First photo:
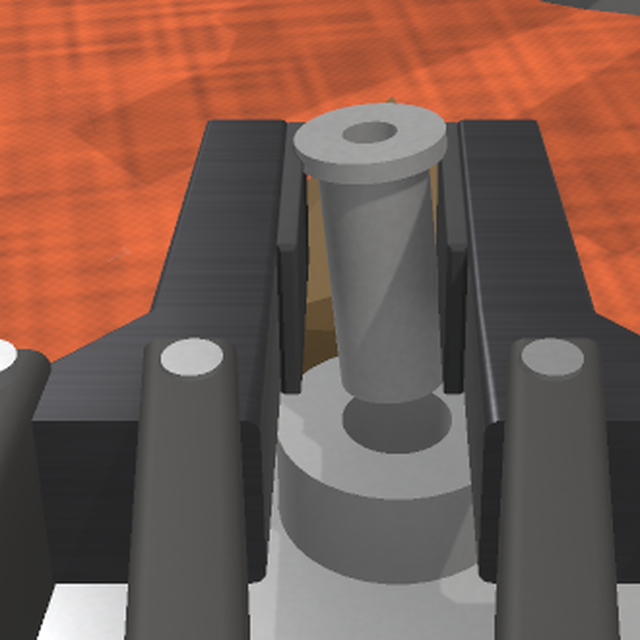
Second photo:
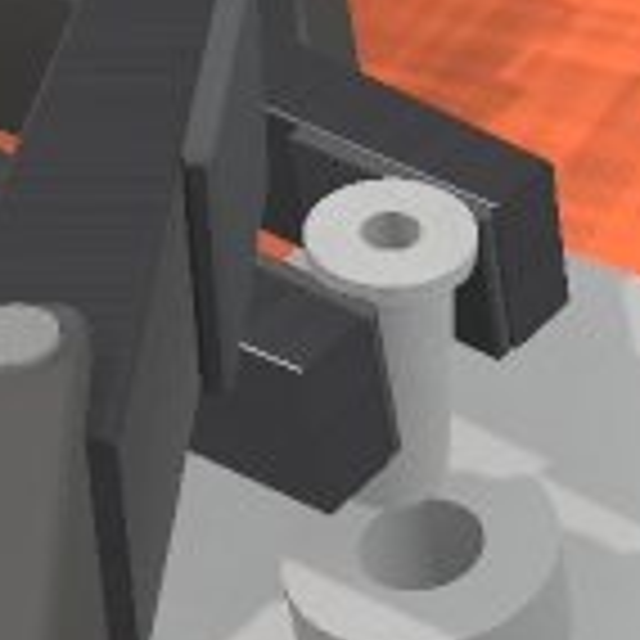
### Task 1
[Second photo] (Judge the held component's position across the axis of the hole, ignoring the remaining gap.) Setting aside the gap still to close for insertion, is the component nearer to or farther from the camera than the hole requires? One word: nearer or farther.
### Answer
farther
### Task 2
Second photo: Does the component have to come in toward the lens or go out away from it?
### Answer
in
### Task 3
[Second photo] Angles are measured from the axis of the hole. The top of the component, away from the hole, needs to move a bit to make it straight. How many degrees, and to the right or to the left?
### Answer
8° to the left
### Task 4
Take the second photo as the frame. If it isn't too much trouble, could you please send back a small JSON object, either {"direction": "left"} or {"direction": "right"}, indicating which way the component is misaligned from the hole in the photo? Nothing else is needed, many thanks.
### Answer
{"direction": "left"}
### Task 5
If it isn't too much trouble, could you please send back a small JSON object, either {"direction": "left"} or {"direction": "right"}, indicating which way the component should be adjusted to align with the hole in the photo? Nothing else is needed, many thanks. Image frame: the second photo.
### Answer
{"direction": "right"}
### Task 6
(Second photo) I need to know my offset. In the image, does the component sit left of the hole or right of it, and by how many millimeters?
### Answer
Left of it, 1.5 mm
